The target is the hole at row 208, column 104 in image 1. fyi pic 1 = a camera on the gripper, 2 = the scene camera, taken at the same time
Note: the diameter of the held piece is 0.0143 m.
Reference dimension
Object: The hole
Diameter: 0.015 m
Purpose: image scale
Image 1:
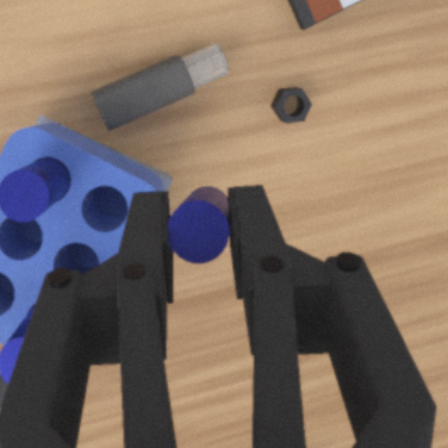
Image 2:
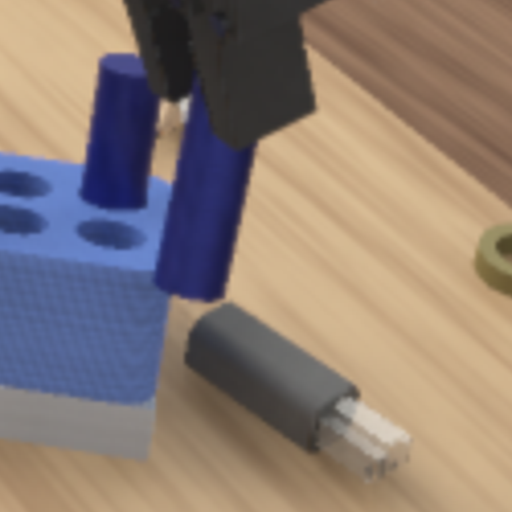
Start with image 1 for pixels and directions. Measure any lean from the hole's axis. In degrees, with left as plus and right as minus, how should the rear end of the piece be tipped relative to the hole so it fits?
-4°
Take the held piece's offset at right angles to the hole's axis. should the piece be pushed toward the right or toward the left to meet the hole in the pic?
toward the left
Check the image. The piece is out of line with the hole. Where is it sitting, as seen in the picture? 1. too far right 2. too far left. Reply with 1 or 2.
1
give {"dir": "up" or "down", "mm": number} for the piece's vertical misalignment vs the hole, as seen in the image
{"dir": "up", "mm": 0.8}
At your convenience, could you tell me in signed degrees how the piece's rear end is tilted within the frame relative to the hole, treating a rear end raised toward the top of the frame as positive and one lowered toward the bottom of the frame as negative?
+5°
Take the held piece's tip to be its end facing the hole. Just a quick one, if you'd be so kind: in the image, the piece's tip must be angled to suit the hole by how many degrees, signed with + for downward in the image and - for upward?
-5°
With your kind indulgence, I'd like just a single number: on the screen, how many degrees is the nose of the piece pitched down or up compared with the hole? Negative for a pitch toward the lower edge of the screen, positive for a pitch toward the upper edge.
-5°
